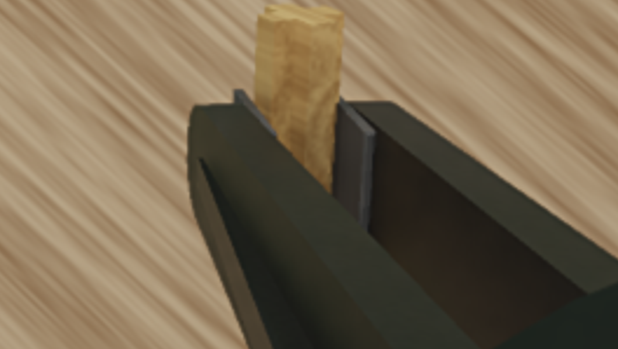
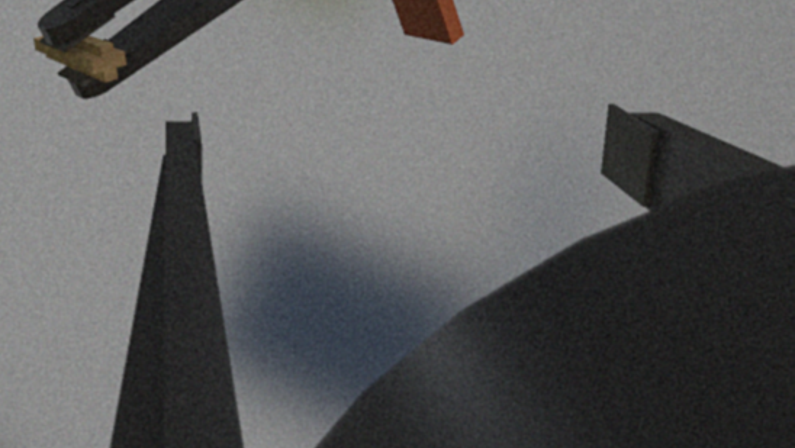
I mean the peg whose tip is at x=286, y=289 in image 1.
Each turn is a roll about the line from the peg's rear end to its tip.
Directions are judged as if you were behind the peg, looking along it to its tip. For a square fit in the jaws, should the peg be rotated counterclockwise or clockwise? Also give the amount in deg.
20° clockwise
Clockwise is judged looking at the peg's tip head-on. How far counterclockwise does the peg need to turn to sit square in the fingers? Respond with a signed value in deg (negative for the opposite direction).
20
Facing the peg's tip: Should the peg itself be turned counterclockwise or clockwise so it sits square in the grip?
Counterclockwise
